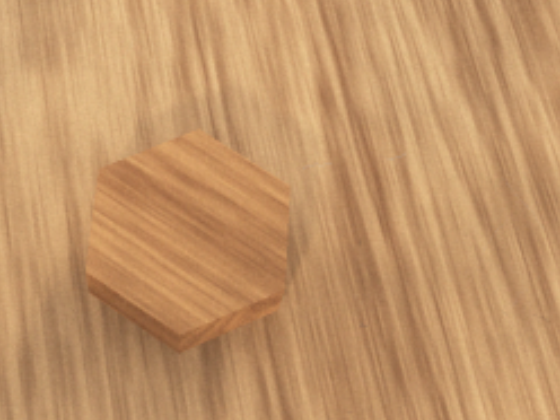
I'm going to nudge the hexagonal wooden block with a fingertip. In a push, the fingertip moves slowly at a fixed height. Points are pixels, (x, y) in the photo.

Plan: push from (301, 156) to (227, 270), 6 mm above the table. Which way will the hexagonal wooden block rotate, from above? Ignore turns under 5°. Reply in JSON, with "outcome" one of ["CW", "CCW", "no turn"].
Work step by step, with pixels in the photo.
In the photo, it goes mostly down.
The center of mass is at (188, 239). Projected to the push's height, it's at (188, 244).
The push's line passes right of the center of mass.
Pushing down, right of the center of mass, turns it clockwise.
Answer: {"outcome": "CW"}
